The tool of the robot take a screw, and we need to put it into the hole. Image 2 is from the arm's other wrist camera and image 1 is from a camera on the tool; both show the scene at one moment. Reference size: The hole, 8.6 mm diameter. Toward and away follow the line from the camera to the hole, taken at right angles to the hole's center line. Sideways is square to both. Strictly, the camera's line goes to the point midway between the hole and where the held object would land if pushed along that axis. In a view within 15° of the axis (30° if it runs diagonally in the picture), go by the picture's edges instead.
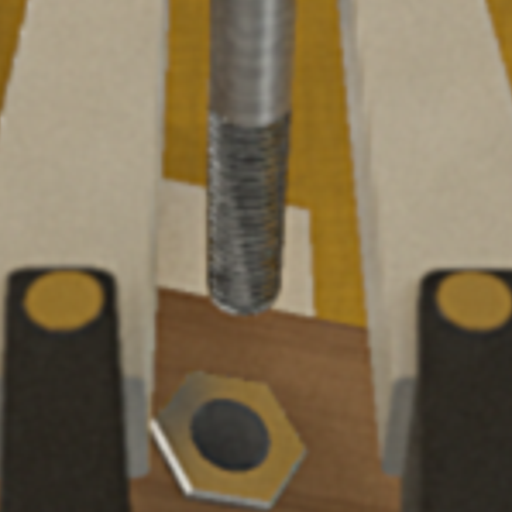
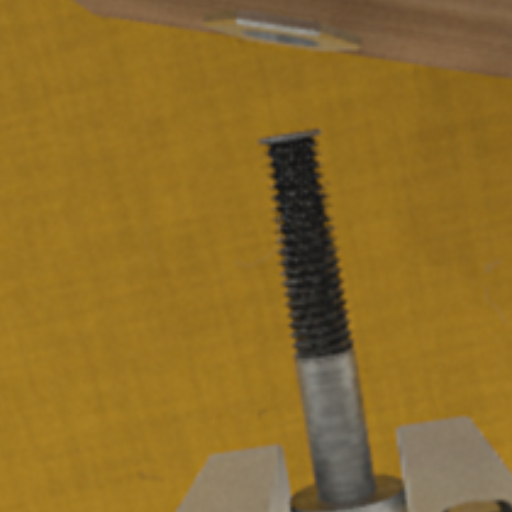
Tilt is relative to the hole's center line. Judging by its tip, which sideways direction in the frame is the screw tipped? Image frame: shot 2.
Left

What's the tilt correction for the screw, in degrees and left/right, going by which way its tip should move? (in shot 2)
17° right

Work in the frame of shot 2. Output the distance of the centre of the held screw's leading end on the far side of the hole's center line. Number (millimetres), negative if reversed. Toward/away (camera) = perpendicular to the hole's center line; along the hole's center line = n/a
11.2

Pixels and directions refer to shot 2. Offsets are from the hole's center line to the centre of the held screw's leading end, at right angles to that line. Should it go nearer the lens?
Yes

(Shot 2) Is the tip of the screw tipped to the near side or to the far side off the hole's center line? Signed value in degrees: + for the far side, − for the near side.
0
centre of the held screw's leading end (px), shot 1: (243, 287)
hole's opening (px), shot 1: (230, 434)
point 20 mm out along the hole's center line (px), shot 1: (296, 314)
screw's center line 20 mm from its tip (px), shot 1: (248, 148)
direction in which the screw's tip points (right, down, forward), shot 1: [-0.04, 0.79, 0.61]
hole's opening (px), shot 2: (281, 38)
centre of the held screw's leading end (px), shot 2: (289, 134)
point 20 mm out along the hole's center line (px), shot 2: (258, 228)
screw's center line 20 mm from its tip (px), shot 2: (316, 301)
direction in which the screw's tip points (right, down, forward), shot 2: [-0.15, -0.95, -0.27]
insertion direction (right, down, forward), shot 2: [0.14, -0.96, -0.25]
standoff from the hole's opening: 9.2 mm
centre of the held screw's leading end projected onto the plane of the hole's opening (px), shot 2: (299, 52)
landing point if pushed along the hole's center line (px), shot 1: (216, 341)
